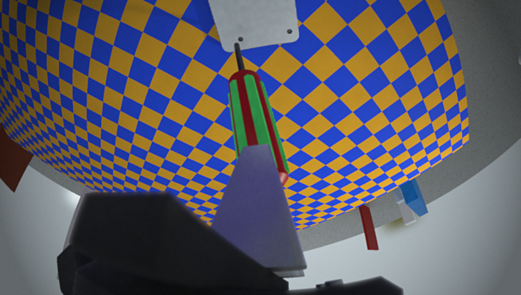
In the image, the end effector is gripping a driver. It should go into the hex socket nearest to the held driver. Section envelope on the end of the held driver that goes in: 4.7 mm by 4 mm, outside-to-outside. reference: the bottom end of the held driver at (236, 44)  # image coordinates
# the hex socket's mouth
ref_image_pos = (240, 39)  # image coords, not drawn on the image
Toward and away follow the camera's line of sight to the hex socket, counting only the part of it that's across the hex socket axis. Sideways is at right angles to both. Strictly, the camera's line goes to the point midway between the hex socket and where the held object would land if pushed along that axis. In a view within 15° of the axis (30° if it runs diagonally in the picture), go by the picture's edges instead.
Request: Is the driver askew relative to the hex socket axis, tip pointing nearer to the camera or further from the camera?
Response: nearer
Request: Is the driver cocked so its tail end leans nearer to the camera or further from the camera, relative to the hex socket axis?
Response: further
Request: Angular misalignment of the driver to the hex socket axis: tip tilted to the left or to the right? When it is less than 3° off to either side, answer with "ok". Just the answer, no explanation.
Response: left
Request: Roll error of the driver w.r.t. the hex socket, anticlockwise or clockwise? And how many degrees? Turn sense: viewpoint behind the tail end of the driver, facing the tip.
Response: Unclear from this view: probably between 26° clockwise and 22° anticlockwise. I'd look again from closer, or from another side.
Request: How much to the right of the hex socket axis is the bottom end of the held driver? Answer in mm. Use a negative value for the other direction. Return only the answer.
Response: -1.9
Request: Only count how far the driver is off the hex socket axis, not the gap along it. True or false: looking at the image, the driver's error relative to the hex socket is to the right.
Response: False
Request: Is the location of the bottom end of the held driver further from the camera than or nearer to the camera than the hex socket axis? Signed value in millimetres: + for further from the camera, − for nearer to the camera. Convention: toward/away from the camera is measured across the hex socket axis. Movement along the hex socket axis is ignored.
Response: 2.6
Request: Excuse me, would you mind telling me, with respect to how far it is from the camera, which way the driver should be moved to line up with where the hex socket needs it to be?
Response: Nearer the camera
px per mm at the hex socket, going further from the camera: 1.1
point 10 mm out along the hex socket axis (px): (239, 42)
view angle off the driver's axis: 29°
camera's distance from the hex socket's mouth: 18.1 cm
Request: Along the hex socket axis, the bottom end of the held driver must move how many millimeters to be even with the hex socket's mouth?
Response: Can't tell exactly from this far: roughly 5 to 24 mm. A closer look would settle it.
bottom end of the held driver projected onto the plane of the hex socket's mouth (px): (237, 41)
